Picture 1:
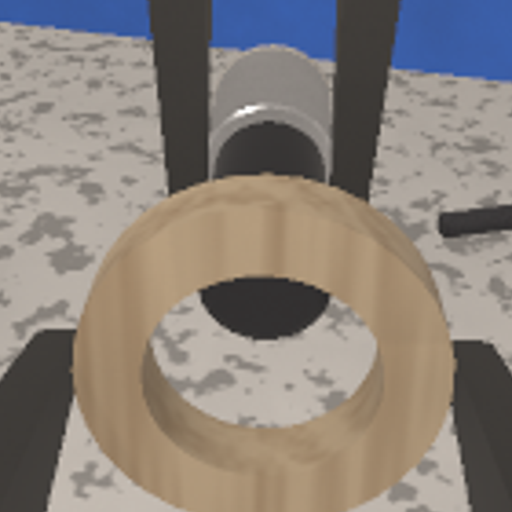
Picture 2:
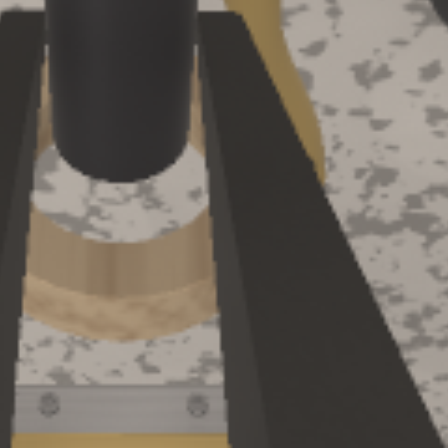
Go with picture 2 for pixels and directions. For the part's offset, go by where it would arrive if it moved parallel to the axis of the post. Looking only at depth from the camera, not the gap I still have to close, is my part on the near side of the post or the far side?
It's on the far side.
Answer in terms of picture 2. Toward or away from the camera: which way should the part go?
Toward the camera
